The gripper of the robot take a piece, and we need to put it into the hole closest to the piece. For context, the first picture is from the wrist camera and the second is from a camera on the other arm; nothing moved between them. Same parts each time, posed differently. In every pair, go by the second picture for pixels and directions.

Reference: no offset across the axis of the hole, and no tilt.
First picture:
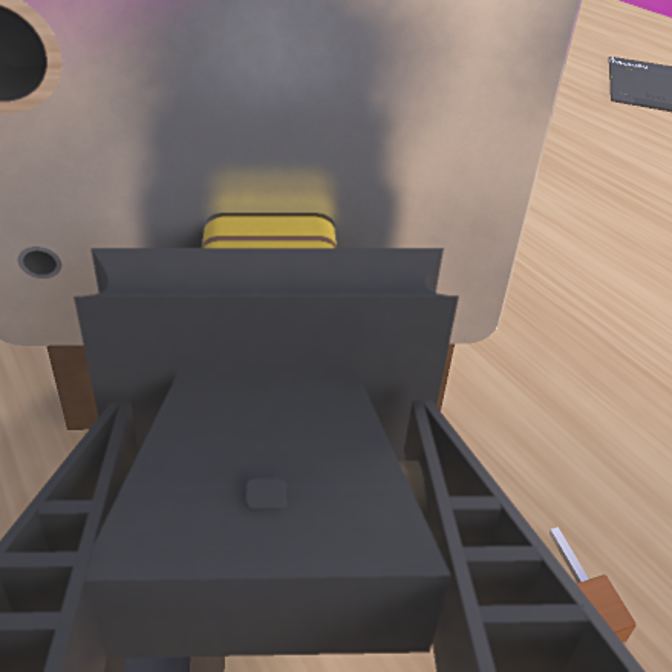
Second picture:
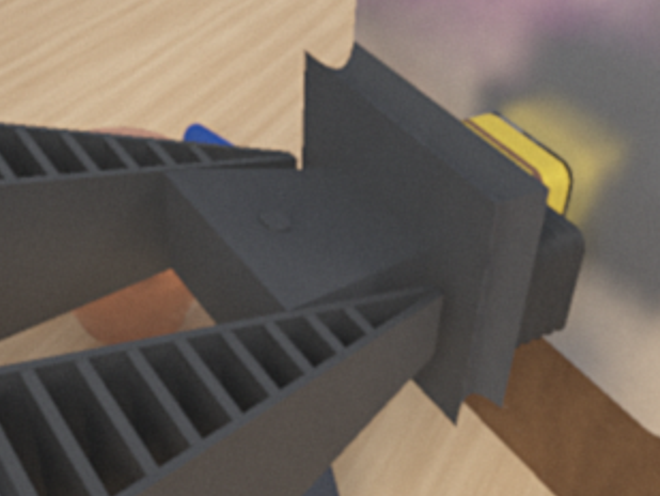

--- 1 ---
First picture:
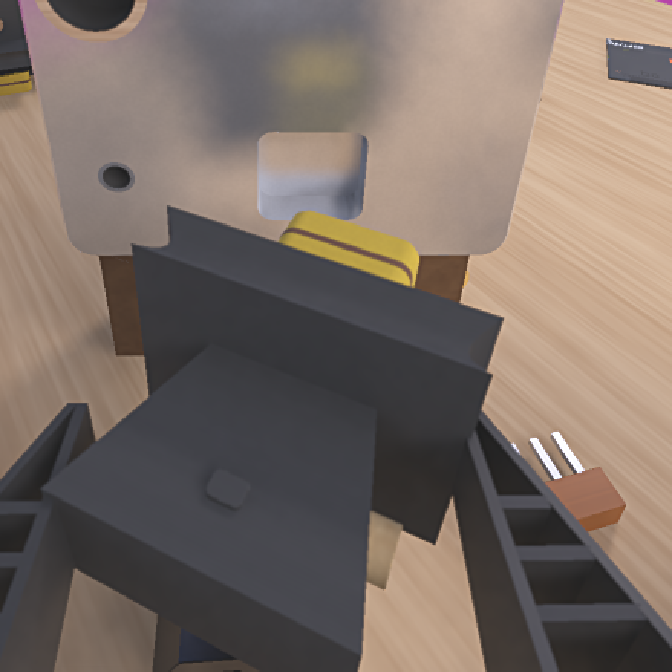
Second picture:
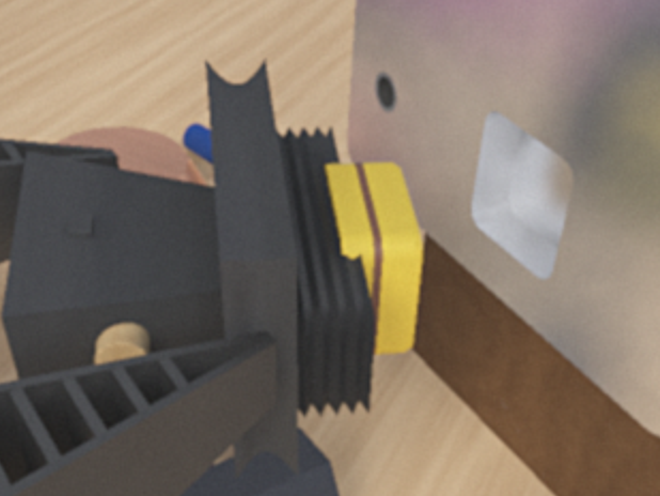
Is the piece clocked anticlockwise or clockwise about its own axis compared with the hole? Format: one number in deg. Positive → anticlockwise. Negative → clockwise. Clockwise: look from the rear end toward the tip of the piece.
-2.1
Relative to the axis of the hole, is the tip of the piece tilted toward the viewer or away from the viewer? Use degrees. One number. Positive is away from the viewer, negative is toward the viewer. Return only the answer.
-19.9
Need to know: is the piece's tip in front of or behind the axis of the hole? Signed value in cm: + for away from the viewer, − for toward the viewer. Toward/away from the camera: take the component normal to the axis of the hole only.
-0.49
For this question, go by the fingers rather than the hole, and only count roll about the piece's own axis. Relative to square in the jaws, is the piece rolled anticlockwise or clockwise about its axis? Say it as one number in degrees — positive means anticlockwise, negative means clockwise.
-1.7
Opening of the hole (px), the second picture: (518, 196)
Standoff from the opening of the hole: 3.21 cm

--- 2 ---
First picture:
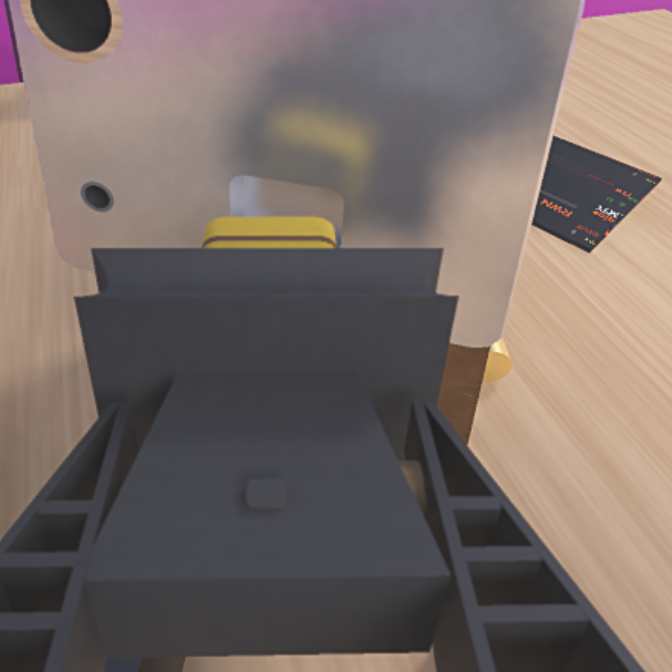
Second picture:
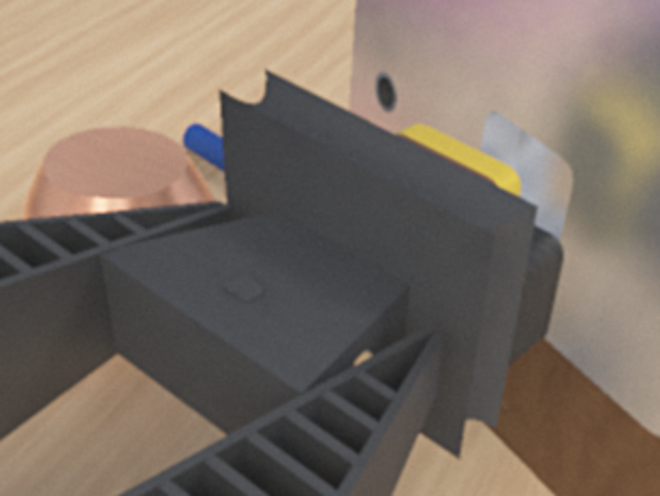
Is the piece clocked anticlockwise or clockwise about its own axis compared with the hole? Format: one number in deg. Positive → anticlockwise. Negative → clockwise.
0.0
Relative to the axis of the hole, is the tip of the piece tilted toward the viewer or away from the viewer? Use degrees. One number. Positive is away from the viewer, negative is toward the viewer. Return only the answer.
+10.5
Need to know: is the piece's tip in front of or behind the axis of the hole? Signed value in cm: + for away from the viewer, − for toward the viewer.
-0.22
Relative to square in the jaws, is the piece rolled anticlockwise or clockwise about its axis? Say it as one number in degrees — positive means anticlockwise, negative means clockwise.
0.0
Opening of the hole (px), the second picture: (518, 196)
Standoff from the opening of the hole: 1.53 cm

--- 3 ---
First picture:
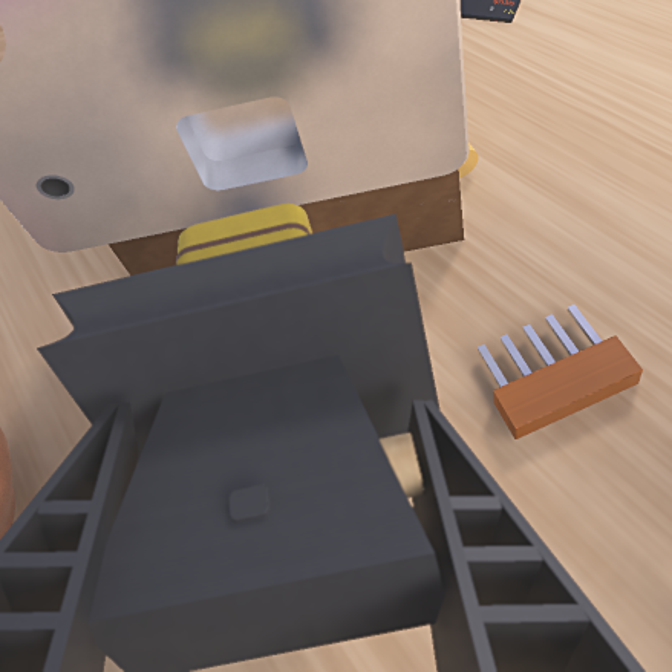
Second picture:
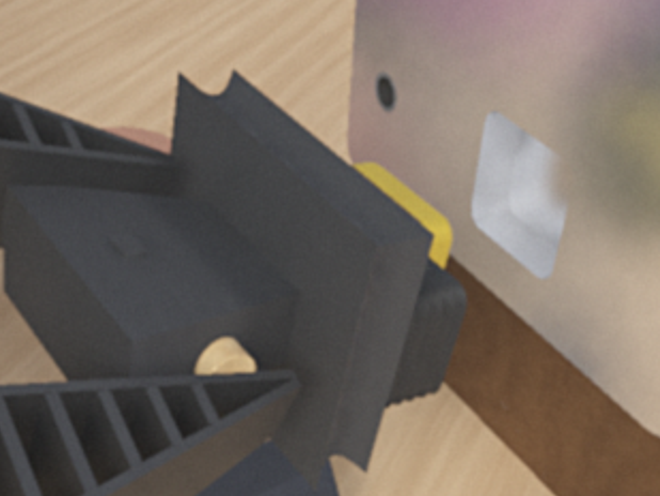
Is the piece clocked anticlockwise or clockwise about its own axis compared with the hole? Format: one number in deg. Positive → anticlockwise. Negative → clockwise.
-0.3
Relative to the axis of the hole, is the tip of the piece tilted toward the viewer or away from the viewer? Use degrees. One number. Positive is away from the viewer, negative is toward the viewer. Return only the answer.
+8.3
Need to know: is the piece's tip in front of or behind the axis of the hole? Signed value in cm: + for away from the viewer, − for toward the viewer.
+0.20
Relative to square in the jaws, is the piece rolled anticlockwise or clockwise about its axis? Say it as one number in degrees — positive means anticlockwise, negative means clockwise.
+14.6
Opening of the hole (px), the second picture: (518, 196)
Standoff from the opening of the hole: 2.92 cm

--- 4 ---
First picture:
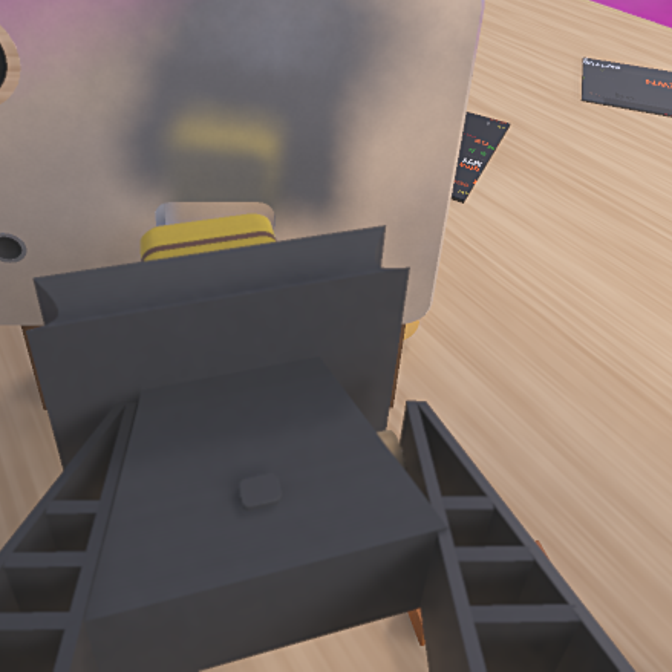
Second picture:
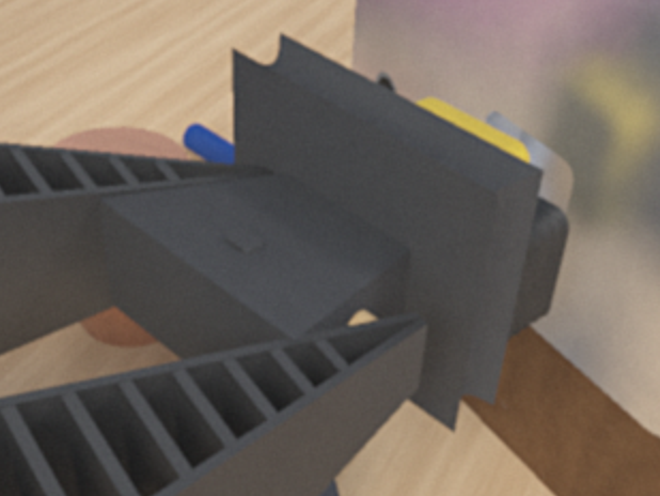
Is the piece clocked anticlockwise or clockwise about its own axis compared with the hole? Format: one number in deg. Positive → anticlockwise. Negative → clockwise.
0.0
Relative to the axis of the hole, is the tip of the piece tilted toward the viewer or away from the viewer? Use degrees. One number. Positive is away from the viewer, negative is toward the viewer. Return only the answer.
+10.0
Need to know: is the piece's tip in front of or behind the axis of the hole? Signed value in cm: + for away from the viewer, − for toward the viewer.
-0.37
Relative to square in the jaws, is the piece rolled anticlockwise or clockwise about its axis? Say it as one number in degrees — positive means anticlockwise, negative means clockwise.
0.0
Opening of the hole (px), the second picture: (518, 196)
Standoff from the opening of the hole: 1.32 cm

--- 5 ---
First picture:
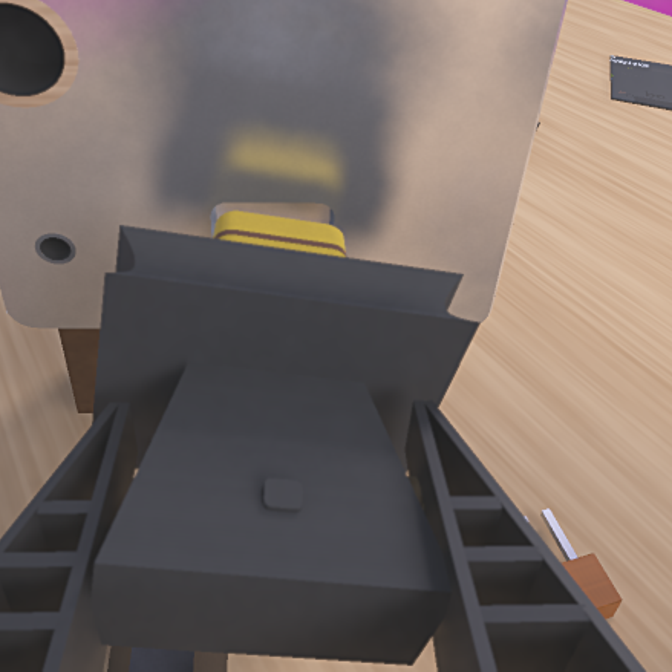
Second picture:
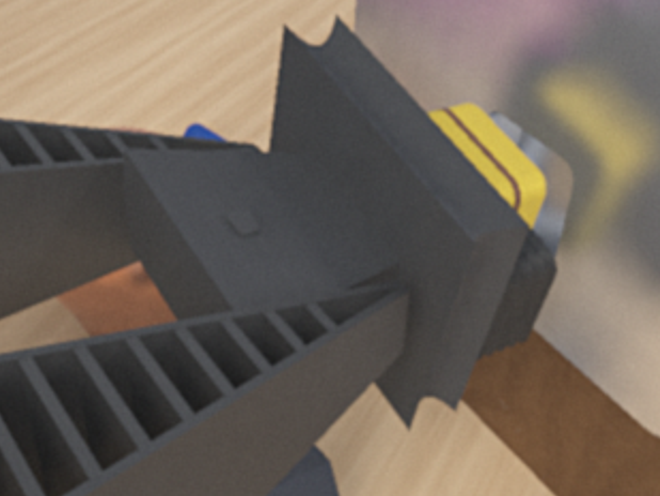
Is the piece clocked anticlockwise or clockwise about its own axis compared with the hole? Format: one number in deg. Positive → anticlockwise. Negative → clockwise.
-10.6
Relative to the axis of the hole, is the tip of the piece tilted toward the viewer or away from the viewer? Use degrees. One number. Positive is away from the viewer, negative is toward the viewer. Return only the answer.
+0.6
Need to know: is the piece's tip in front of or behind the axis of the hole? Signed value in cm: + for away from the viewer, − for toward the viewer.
-0.18
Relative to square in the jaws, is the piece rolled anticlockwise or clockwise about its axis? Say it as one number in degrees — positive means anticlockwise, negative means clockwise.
-10.6
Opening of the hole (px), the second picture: (518, 196)
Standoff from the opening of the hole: 0.73 cm
